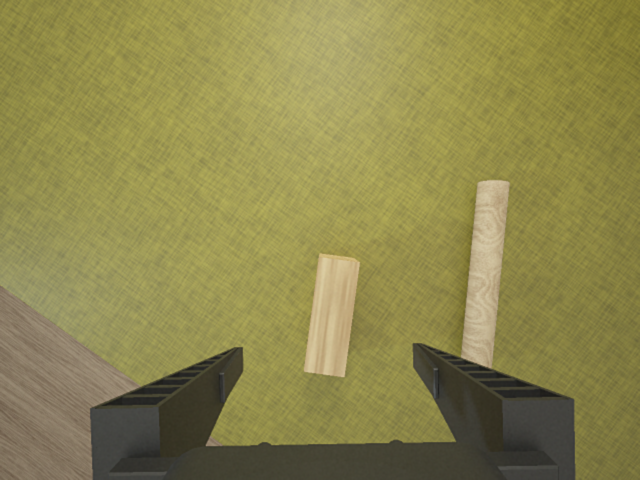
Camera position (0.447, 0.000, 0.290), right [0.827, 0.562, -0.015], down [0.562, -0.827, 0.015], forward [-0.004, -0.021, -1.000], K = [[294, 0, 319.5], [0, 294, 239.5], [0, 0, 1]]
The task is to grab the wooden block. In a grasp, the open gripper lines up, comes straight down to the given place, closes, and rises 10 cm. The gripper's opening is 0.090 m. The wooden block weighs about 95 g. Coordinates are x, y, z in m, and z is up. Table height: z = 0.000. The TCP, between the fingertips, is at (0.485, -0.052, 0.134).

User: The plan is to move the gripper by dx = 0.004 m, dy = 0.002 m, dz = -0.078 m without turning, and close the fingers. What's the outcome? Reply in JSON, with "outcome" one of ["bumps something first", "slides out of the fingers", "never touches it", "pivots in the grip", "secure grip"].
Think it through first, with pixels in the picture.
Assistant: Open fingertips: (276, 318) and (389, 315)
Their height above the table: 0.056 m
Way in: clear.
Between the pads: nothing. They close 0.007 m short of it.
Answer: {"outcome": "never touches it"}
